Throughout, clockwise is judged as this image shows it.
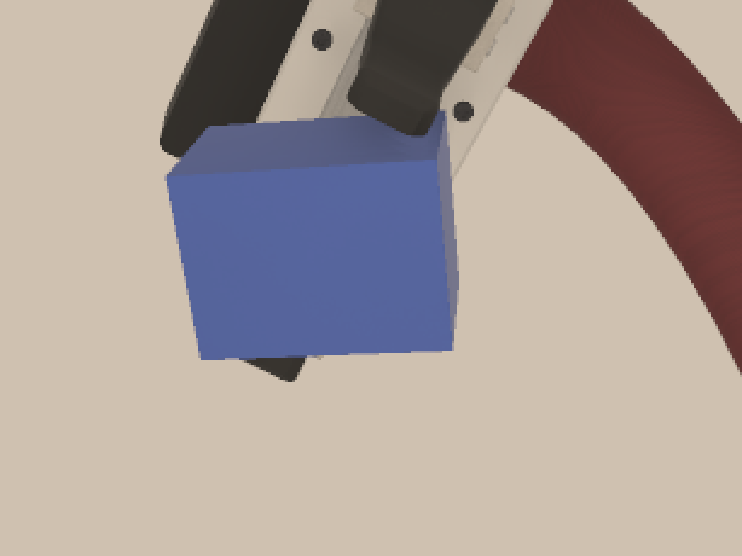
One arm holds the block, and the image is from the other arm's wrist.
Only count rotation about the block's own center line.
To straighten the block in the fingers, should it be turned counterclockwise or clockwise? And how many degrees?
clockwise, 32°
